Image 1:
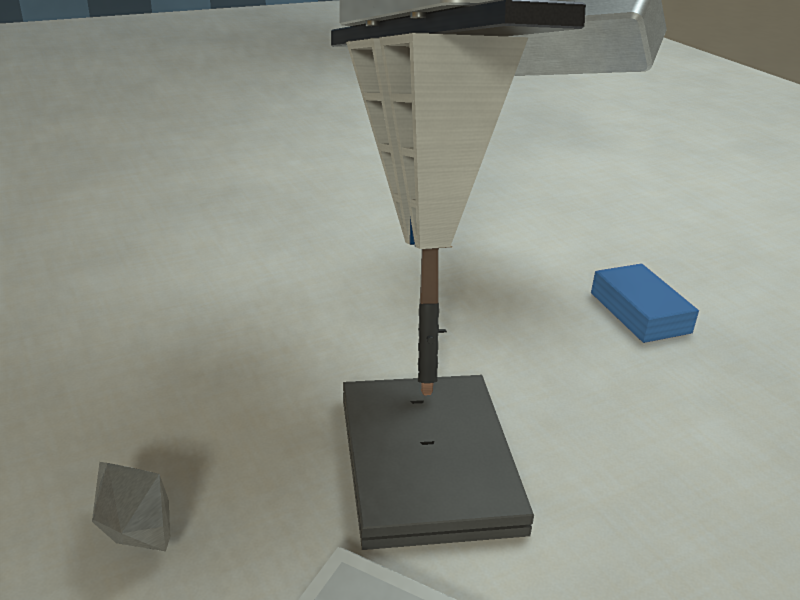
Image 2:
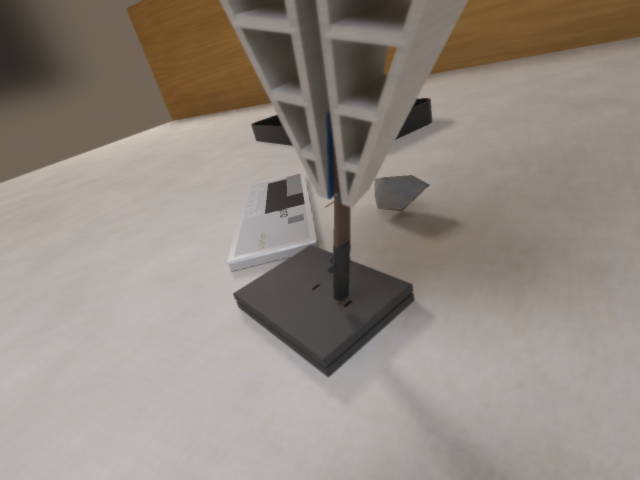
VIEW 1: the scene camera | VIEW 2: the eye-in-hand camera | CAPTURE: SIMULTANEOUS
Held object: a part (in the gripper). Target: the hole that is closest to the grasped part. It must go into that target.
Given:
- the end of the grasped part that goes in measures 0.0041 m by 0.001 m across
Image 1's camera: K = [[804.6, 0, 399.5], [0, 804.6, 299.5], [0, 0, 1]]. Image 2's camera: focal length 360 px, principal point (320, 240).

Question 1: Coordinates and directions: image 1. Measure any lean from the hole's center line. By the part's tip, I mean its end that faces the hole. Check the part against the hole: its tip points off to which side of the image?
Right
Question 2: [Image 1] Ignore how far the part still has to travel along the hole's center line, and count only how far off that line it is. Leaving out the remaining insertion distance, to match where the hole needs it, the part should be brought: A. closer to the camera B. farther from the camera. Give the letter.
A
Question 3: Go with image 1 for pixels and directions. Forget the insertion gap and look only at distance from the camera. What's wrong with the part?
Too far from the camera.
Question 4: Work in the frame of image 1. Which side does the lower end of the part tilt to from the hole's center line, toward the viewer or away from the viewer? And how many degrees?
17° toward
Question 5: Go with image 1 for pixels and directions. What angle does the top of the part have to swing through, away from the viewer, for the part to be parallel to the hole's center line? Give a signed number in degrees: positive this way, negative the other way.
-17
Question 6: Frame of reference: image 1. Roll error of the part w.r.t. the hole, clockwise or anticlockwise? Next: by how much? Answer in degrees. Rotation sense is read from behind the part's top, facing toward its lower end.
Unclear from this view: probably between 24° clockwise and 6° anticlockwise. A closer look or another angle would help.
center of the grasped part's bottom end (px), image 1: (427, 394)
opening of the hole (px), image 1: (417, 402)
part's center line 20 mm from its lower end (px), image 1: (428, 338)
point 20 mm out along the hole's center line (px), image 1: (420, 354)
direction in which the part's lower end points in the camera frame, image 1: [-0.01, 0.97, 0.26]
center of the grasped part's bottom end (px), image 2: (341, 303)
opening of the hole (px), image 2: (347, 303)
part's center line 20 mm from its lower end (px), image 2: (341, 267)
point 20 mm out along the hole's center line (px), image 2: (337, 262)
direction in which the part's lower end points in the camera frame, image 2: [0.03, 0.75, 0.67]
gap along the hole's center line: 2.7 mm
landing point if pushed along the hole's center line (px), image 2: (342, 308)
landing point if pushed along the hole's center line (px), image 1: (426, 401)
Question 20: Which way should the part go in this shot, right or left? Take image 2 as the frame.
It should go right.
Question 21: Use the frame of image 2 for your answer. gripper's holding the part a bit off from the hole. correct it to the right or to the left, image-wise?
to the right
